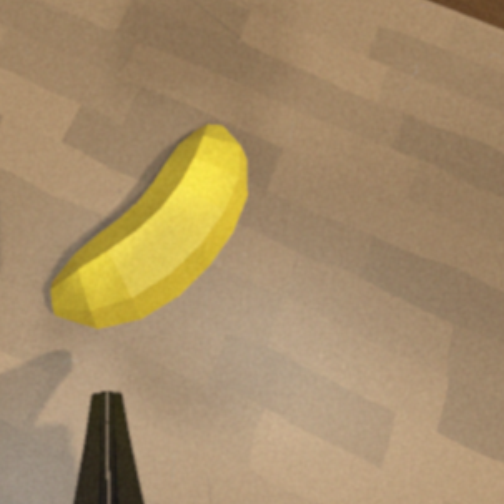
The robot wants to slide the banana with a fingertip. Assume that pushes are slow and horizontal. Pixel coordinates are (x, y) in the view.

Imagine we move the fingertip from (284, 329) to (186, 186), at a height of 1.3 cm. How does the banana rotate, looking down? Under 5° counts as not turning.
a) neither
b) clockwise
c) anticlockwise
c
